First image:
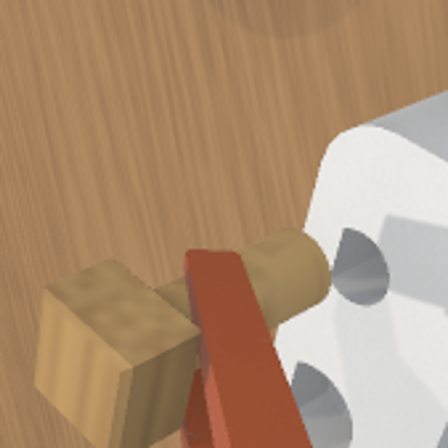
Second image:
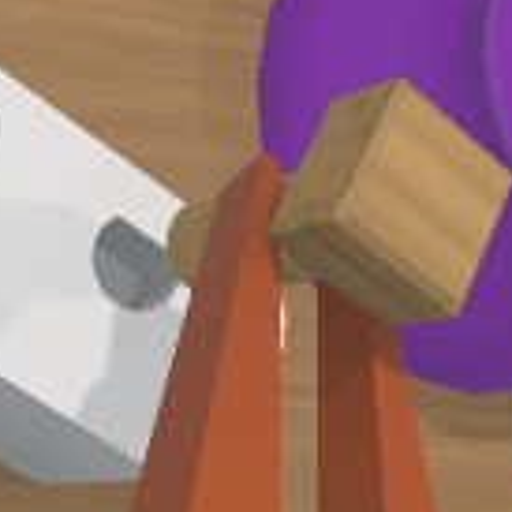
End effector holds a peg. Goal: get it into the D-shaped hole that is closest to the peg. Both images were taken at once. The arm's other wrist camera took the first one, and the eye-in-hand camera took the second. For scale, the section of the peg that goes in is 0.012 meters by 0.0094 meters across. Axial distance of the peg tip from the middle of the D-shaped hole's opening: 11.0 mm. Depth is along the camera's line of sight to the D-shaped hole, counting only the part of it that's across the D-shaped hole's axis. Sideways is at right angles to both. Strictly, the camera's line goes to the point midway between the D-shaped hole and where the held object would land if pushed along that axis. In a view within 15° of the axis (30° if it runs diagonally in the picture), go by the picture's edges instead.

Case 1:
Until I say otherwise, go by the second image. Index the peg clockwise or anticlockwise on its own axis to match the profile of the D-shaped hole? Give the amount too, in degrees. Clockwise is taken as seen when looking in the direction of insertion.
0°
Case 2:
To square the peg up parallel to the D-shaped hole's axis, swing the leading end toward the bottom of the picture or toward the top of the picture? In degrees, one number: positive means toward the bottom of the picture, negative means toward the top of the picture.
2
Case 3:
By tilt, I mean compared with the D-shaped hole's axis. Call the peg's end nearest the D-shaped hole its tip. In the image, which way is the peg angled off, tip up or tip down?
Tip up
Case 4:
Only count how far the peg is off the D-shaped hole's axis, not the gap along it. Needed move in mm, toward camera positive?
3.8 mm
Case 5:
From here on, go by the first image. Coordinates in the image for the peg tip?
(297, 266)
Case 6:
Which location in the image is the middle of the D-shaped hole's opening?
(354, 267)
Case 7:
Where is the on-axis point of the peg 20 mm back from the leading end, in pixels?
(198, 316)
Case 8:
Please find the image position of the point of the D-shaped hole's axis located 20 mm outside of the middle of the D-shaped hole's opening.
(259, 314)
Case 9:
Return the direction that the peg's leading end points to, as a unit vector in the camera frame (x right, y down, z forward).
[0.80, -0.31, 0.51]
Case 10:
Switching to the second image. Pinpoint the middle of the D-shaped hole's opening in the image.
(137, 261)
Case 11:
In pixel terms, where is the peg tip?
(210, 247)
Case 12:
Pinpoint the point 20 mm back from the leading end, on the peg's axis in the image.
(307, 225)
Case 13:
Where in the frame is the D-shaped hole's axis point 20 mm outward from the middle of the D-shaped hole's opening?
(221, 234)
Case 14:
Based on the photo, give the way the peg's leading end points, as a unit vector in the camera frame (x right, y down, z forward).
[-0.57, 0.13, 0.81]
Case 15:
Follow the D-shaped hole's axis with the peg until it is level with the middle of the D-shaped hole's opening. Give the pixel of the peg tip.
(165, 261)
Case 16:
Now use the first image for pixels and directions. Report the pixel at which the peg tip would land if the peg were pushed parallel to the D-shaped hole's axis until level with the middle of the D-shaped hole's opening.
(348, 242)
